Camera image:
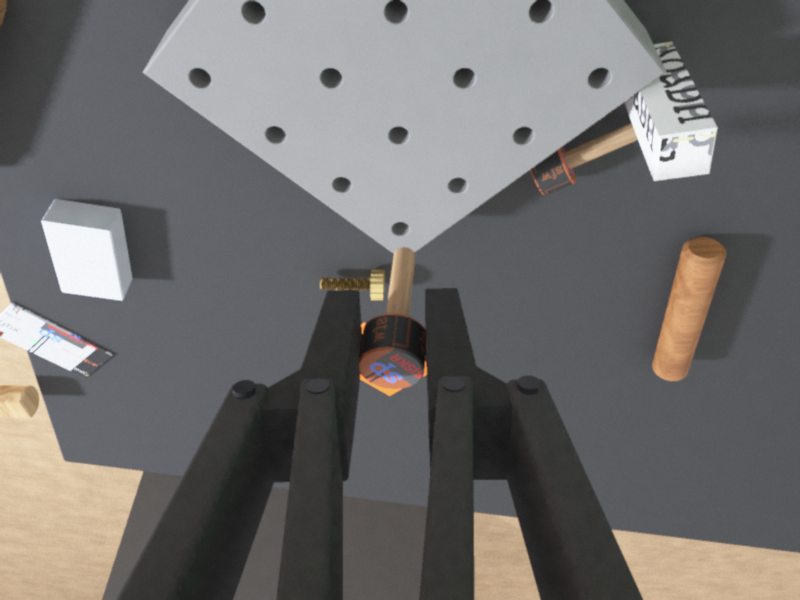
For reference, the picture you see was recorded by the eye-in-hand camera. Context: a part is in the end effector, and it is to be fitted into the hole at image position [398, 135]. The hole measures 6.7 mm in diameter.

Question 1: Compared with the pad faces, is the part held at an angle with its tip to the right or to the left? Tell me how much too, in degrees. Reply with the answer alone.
right, 4.7 deg
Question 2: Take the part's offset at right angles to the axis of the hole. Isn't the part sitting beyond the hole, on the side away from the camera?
Yes
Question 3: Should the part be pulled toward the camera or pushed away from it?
pulled
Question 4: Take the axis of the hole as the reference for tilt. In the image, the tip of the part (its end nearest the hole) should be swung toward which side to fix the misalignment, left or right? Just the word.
left
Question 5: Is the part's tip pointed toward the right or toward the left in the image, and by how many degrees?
Toward the right, 3.3°
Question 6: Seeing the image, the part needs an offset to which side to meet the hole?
The left
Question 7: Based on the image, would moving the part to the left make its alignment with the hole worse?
No
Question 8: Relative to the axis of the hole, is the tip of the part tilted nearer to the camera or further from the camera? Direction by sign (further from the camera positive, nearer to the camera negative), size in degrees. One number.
0.5
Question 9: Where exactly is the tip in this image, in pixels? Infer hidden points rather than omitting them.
(404, 254)
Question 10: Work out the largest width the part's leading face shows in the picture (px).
21 px
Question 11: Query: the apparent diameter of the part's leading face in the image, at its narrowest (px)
16 px
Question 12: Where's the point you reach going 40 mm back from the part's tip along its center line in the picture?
(392, 358)
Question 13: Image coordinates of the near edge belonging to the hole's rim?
(399, 126)
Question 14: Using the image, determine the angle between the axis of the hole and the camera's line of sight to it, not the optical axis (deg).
33.5 deg
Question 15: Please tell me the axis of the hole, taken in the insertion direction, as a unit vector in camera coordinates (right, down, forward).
[0.03, -0.73, 0.68]
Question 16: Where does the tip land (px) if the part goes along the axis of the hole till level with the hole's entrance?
(407, 175)
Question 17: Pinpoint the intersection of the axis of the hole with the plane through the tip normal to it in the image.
(394, 214)
